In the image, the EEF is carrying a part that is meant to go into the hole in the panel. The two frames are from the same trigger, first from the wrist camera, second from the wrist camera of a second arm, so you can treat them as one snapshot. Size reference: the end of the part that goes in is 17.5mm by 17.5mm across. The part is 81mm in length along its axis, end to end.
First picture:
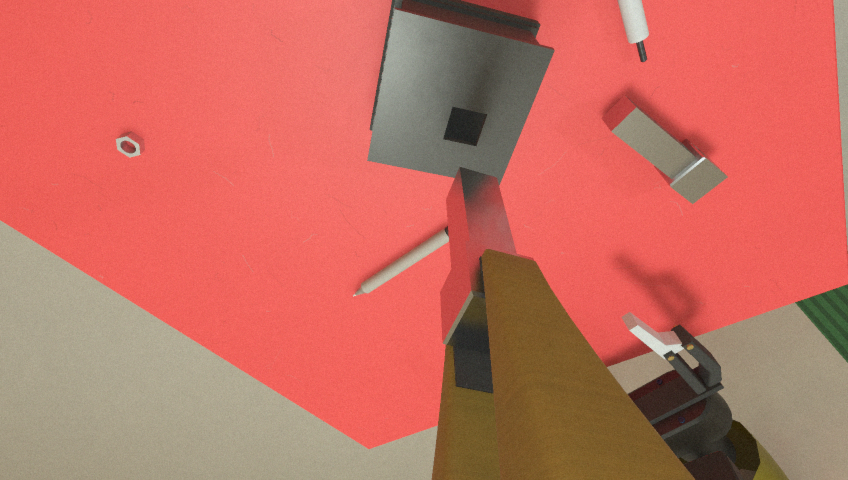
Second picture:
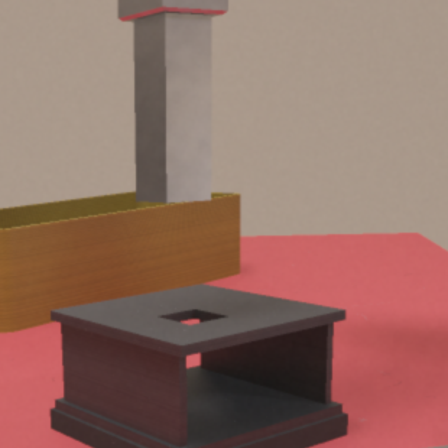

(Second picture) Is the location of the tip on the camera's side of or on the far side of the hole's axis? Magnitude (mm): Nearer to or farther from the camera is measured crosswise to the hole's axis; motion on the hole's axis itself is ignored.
7.9 mm to the camera's side
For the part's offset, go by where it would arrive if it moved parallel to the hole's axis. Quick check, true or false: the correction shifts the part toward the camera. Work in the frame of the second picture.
False
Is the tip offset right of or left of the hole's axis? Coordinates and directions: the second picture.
Left
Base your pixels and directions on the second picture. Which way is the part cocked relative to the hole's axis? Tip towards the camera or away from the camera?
Towards
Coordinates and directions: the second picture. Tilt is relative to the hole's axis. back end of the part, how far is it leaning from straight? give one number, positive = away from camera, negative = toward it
+2.2°
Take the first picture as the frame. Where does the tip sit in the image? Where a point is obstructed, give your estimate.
(470, 188)
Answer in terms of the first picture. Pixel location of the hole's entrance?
(464, 127)
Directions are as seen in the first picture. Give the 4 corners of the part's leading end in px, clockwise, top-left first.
(459, 166), (496, 177), (481, 209), (445, 199)
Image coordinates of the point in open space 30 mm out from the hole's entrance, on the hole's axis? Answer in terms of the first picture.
(470, 157)
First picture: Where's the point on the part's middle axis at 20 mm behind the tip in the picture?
(475, 214)
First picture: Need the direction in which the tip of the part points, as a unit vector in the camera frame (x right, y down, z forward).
[0.00, -0.61, 0.79]
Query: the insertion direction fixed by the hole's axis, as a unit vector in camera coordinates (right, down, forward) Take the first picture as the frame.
[-0.02, -0.64, 0.77]
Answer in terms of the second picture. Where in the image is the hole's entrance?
(192, 316)
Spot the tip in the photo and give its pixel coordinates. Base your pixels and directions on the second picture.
(173, 200)
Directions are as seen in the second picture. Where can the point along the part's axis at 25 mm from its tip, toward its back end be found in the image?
(172, 121)
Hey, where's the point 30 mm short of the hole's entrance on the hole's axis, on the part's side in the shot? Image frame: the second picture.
(192, 229)
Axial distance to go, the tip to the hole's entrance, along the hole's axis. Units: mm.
40.4 mm
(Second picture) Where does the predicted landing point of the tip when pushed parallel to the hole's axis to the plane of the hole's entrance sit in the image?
(174, 321)
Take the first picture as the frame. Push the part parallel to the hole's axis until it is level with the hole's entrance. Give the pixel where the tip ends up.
(463, 145)
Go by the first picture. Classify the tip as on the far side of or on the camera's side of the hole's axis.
Far side
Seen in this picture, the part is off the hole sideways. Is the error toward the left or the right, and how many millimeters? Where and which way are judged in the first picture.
Toward the left, 2.5 mm
